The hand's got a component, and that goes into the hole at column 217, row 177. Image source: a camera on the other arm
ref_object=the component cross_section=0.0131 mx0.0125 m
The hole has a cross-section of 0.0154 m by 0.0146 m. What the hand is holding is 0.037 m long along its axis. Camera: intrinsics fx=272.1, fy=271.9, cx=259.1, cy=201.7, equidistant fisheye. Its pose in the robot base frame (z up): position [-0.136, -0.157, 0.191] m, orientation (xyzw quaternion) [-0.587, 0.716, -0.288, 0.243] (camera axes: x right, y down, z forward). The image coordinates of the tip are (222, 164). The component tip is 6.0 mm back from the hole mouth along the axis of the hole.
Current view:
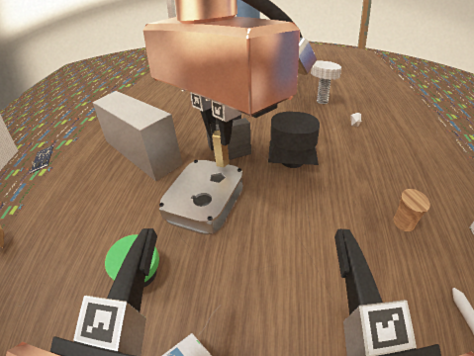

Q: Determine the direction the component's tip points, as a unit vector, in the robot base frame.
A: [0.01, 0.00, -1.00]

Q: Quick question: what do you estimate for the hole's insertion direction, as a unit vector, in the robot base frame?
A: [0.00, 0.00, -1.00]

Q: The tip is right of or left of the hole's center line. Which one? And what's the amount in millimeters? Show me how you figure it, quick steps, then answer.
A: Tip at (222, 164), hole at (217, 177)
Gap along the axis ≈ 6.0 mm
Pushed straight in, it lands at (223, 168)
Its miss has a component of 6.8 px right
Scale that way ≈ 1.0 px/mm
Offset = 6.8 / 1.0 = 6.8 mm
Answer: 6.8 mm right

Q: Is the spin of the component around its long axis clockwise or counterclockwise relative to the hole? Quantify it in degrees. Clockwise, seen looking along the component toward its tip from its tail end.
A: Hard to tell from this view: somewhere between 8° clockwise and 20° counterclockwise. I'd look again from closer, or from another side.

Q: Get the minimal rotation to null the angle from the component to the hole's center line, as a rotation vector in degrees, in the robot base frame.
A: [0, 1, 0]

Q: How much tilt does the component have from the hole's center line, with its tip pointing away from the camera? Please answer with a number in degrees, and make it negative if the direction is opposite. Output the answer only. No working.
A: 1

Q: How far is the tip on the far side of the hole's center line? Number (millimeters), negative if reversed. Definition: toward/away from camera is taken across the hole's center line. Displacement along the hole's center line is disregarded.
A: 12.0

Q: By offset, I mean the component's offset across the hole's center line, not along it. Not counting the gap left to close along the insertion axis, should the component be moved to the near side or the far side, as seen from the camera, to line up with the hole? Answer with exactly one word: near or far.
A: near

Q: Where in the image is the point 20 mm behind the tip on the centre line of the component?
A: (220, 148)

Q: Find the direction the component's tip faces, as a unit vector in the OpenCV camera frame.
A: [0.01, 0.69, 0.73]

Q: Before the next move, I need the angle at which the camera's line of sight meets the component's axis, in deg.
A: 52

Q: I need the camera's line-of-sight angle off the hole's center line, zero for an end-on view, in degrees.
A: 50
